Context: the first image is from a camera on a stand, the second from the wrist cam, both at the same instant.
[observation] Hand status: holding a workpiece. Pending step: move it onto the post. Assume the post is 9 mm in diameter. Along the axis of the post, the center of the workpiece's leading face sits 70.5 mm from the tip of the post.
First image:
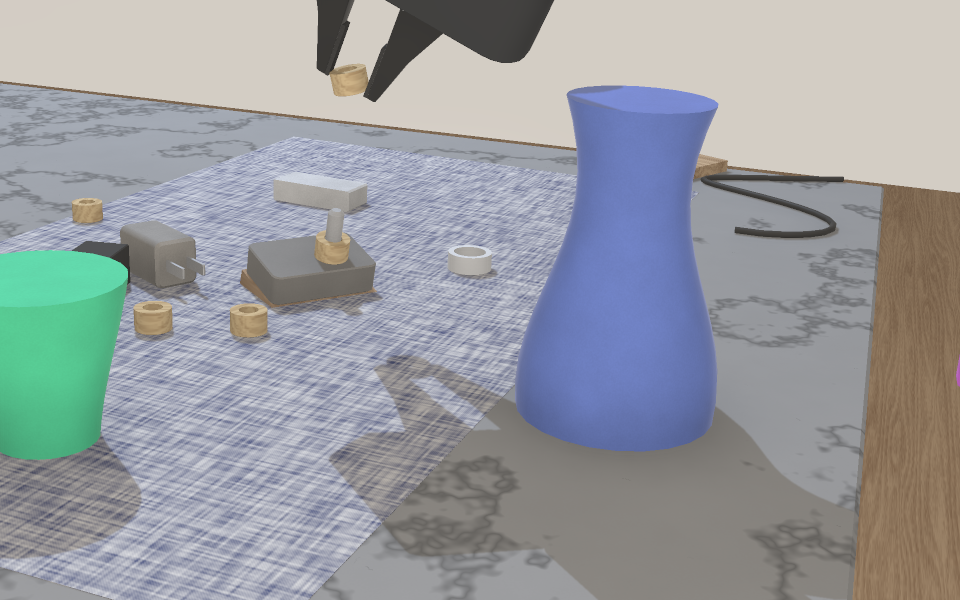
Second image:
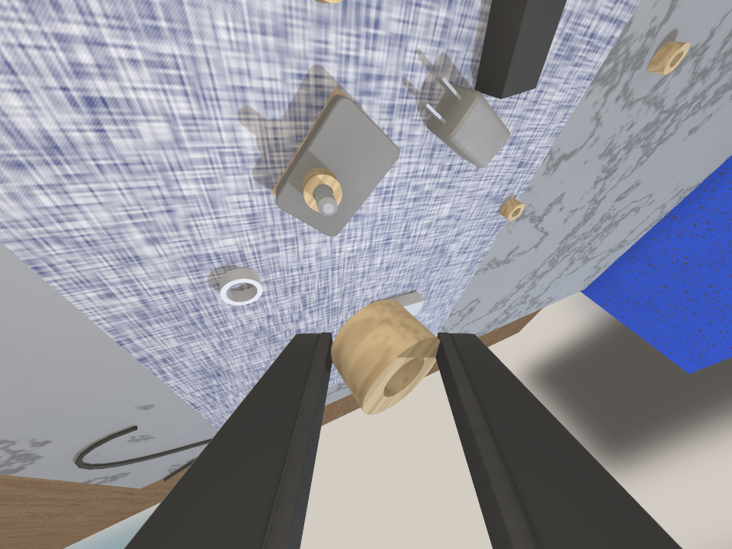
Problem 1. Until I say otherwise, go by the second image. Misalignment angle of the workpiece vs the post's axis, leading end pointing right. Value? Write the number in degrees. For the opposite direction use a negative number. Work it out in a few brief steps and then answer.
Leading end at (368, 334)
10 mm back along its center line: (398, 369)
If it were straight, that would be at (383, 377)
The difference has a component of 17.3 px right
At about 5.32 px/mm, that's 17.3 / 5.32 = 3.3 mm
Its back end leans asin(3.3 / 10) = 19° that way, so its leading end points left
Final answer: -19
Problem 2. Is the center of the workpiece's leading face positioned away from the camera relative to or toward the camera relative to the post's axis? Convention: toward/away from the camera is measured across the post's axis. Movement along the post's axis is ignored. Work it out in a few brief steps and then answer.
The second image: leading end at (368, 334), post at (328, 208)
The first image: leading end at (351, 91), post at (336, 210)
Let g be the gap along the axis, d the offset away from the second image's camera, and s the offset to the right in the second image
s ≈ -0.9 mm
In the second image it looks 27.5 mm out along the axis: 0.41 g + 0.91 d + 0.01 s = 27.5
In the first image it looks 62.2 mm out along the axis: 0.89 g + 0.44 d + 0.06 s = 62.2
Solving: g = 70.8 mm, d = -1.7 mm
Final answer: toward
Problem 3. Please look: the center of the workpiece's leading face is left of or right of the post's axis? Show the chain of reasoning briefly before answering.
Leading end at (368, 334), post at (328, 208)
Gap along the axis ≈ 70.5 mm
Pushed straight on, it lands at (325, 205)
Its miss has a component of 2.0 px left
Scale that way ≈ 2.29 px/mm
Offset = 2.0 / 2.29 = 0.9 mm
Final answer: left
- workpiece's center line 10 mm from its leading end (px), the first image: (348, 72)
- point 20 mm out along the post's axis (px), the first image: (340, 177)
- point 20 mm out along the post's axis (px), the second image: (336, 230)
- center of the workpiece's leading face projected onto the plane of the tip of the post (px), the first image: (337, 211)
